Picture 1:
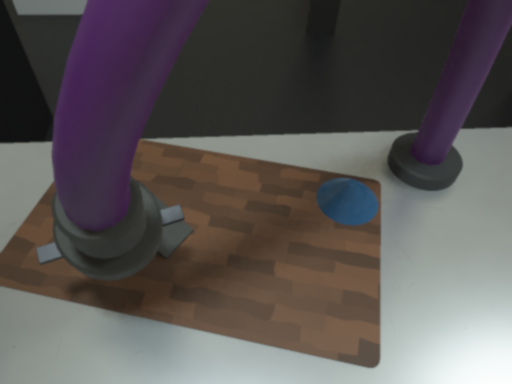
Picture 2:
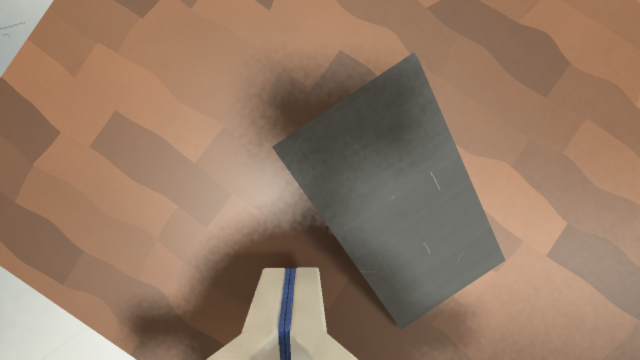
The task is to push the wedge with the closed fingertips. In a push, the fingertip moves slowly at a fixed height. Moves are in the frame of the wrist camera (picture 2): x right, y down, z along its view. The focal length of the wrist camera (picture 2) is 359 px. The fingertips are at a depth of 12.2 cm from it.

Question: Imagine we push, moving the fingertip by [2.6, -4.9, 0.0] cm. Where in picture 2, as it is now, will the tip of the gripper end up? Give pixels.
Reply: [367, 138]

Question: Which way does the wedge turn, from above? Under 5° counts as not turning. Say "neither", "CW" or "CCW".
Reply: CW

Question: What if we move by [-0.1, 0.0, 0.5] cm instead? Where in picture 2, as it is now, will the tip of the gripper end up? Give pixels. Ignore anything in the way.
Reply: [289, 278]

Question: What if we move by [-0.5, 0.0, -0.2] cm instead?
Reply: [275, 284]

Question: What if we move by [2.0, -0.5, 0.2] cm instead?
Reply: [351, 266]
